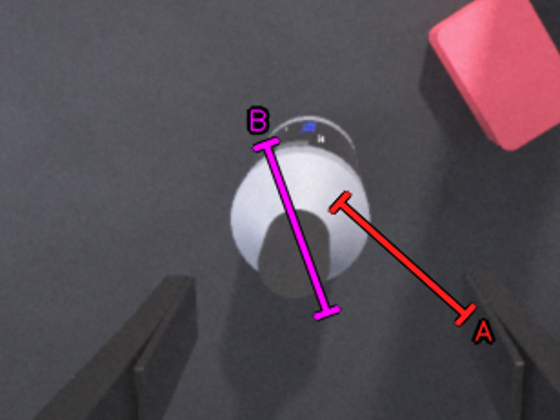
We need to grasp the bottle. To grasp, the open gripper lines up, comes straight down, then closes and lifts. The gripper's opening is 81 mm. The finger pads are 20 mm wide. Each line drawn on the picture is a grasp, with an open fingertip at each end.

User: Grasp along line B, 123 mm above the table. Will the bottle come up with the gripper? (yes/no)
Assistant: yes
